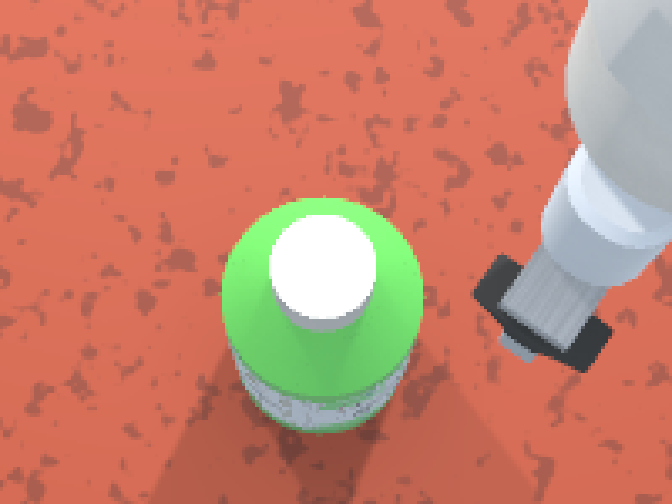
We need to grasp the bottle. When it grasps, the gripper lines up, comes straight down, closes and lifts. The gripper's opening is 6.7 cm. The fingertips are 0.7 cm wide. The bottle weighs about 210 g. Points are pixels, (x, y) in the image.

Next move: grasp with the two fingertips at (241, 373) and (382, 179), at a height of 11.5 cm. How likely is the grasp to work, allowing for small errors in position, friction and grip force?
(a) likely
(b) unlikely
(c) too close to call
a
